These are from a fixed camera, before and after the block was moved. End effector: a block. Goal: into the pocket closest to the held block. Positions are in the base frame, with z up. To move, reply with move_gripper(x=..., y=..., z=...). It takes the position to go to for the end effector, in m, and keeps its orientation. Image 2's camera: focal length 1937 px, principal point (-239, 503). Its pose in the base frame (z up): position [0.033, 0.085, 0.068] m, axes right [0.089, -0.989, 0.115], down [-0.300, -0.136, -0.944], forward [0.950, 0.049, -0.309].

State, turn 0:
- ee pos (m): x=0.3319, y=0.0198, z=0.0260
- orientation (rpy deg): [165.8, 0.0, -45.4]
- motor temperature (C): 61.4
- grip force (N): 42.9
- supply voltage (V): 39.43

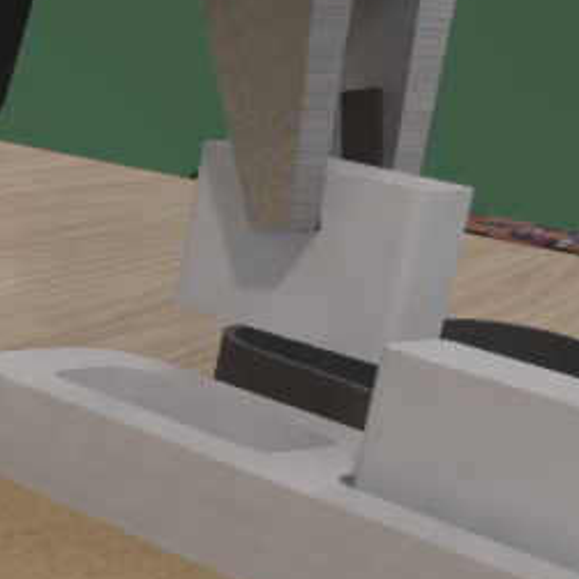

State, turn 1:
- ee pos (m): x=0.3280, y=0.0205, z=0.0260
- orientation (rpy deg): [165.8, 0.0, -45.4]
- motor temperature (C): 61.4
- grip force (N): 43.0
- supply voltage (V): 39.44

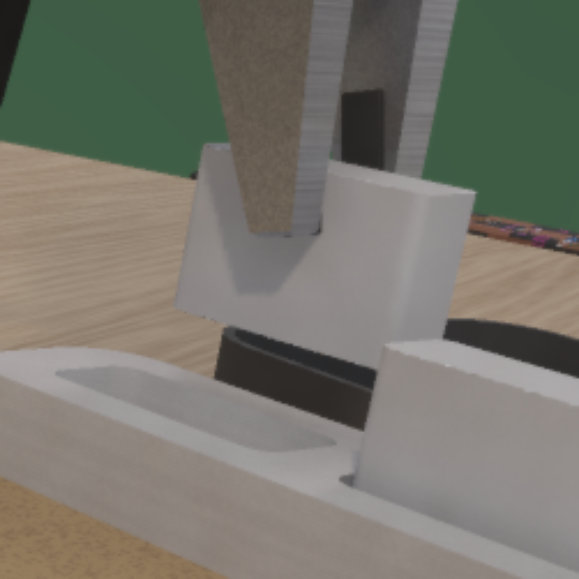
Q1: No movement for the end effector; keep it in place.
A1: move_gripper(x=0.3280, y=0.0205, z=0.0260)
